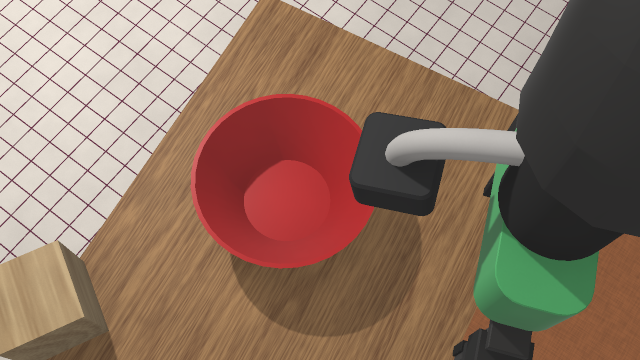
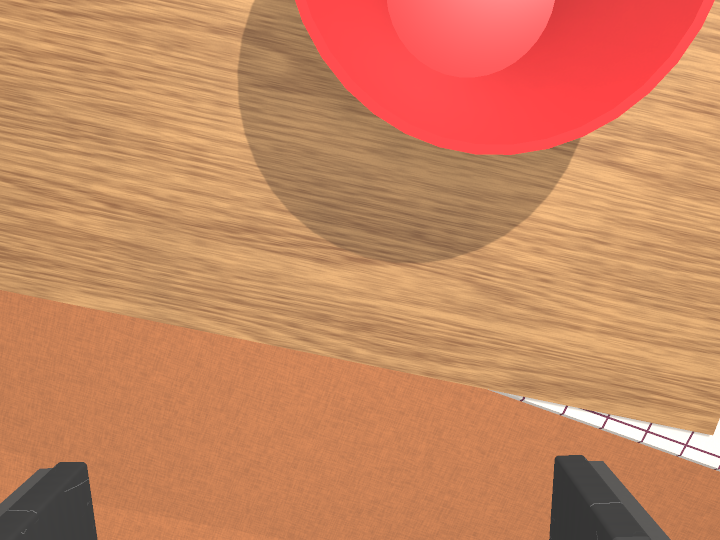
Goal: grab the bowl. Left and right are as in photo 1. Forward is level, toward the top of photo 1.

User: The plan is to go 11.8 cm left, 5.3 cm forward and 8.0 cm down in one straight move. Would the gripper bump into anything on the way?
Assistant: No
